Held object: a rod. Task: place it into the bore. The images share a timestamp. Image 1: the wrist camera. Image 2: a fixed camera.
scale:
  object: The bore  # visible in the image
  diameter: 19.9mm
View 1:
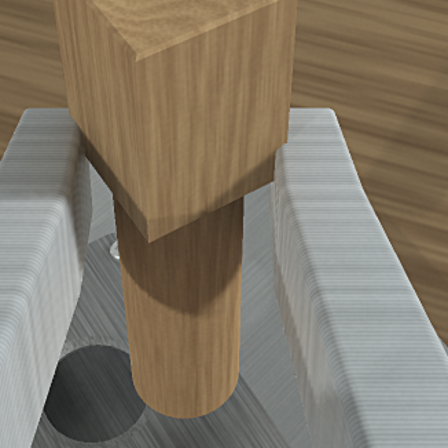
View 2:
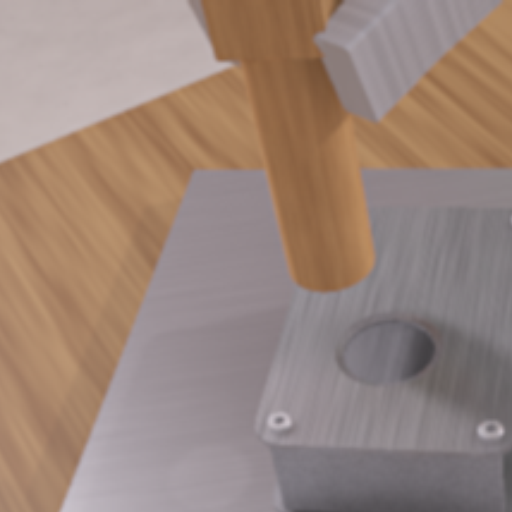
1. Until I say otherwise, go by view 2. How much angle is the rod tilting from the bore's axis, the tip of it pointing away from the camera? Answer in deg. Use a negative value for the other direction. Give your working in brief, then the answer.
If it were straight, the rod would be seen about 52° from end-on
It's seen about 50° from end-on
Its tail end leans 52 - 50 = 2° toward the camera, so its tip points away from the camera
Answer: 2

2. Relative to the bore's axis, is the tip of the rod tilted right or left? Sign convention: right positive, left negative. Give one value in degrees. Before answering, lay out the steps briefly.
Tip at [331, 262]
50 mm back along its center line: [290, 56]
If it were straight, that would be at [297, 50]
The difference has a component of 8.0 px left
At about 5.36 px/mm, that's 8.0 / 5.36 = 1.5 mm
Its tail end leans asin(1.5 / 50) = 2° that way, so its tip points right
Answer: 2

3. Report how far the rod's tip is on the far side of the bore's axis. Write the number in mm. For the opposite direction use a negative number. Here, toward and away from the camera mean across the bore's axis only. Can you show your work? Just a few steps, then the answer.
View 2: tip at [331, 262], bore at [389, 348]
View 1: tip at [185, 369], bore at [94, 390]
Let g be the gap along the axis, d the offset away from view 2's camera, and s the offset to the right in view 2
s ≈ -9.5 mm
In view 2 it looks 19.7 mm out along the axis: 0.74 g + 0.67 d + 0.01 s = 19.7
In view 1 it looks 0.3 mm out along the axis: 0.46 g - 0.73 d - 0.5 s = 0.3
Solving: g = 13.5 mm, d = 14.6 mm
Answer: 14.6
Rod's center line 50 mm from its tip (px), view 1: [178, 187]
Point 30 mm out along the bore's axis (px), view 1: [79, 305]
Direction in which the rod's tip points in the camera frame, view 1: [0.00, 0.67, 0.75]
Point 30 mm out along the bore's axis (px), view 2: [374, 235]
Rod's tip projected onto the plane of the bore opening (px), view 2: [339, 310]
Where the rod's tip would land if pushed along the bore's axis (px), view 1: [186, 404]

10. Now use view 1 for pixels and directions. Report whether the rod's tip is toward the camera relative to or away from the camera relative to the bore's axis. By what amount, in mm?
Toward, 5.3 mm

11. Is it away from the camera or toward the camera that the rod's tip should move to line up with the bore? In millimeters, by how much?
Away, 5.3 mm
